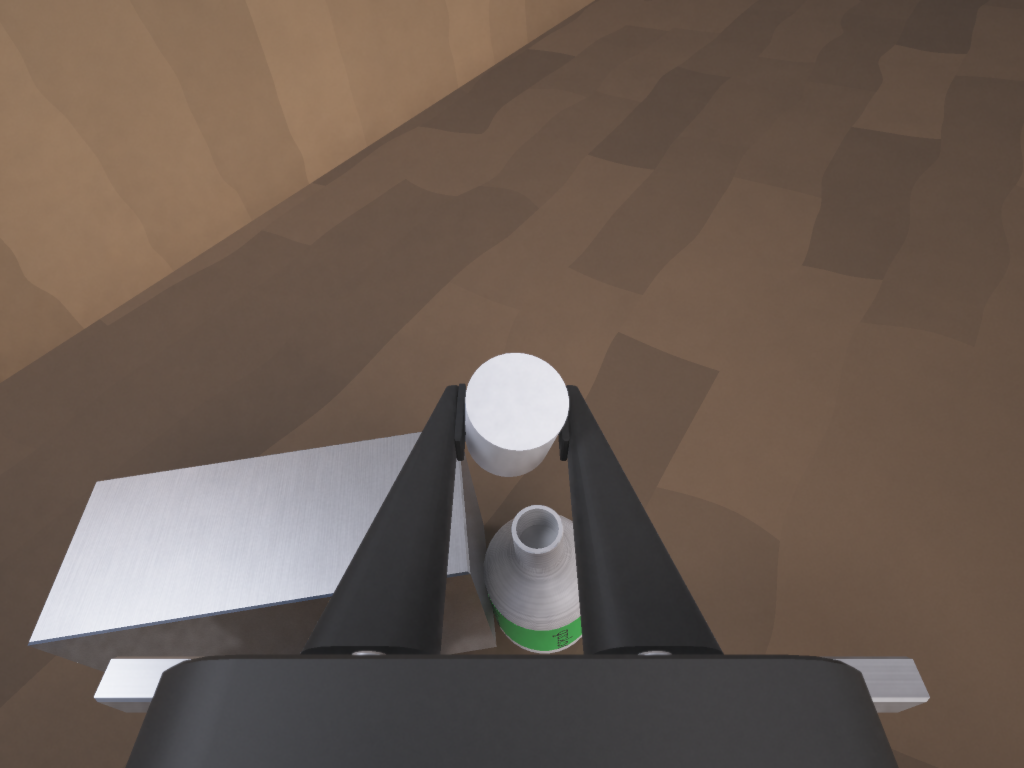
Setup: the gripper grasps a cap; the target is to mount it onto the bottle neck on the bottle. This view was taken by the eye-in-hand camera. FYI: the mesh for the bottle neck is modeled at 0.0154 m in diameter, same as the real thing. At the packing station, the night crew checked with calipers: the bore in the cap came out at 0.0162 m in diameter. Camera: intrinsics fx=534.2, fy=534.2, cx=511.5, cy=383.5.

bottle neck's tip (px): (537, 528)
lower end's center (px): (508, 434)
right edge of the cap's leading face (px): (550, 431)
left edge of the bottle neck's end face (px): (511, 531)
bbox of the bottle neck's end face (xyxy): [511, 504, 563, 553]
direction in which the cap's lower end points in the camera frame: [-0.08, 0.37, 0.92]
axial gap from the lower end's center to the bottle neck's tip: 45.7 mm
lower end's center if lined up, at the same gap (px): (529, 441)
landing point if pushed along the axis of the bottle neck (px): (520, 521)
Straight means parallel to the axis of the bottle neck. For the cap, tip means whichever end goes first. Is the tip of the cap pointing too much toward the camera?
No
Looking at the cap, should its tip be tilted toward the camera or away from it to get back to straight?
toward
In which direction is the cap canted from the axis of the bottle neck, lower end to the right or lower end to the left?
left
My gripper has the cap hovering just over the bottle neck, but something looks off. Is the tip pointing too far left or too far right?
Too far left.
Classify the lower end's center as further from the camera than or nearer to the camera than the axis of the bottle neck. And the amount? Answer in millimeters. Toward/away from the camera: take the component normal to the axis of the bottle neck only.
further, 2.7 mm
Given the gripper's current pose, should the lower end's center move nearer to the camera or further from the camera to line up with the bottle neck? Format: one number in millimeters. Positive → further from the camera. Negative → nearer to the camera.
-2.7
